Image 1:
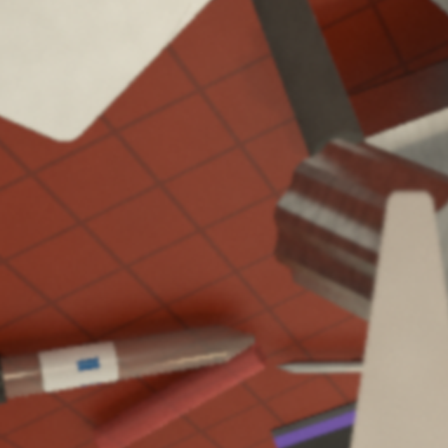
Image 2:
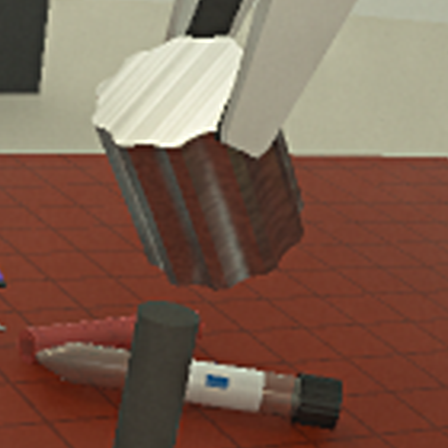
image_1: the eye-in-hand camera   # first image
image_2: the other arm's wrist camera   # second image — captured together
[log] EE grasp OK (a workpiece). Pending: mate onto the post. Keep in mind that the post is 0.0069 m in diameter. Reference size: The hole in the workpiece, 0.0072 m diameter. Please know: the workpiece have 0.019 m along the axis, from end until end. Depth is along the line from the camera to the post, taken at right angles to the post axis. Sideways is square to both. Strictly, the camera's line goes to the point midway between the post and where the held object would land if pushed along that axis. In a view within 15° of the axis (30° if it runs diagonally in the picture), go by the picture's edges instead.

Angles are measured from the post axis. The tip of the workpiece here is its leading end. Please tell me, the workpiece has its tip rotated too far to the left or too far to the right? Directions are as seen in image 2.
Too far to the right.
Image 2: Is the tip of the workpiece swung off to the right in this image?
Yes.
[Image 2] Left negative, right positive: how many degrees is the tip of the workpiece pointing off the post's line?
22.0°
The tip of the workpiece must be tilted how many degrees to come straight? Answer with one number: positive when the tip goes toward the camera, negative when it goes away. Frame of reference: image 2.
+26.5°
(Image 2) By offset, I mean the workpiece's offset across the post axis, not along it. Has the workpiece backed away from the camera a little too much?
No
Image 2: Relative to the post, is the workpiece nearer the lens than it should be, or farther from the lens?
Nearer
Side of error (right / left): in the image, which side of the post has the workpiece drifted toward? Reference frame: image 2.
Right
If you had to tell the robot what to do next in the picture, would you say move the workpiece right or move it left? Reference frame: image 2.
I'd say move it left.
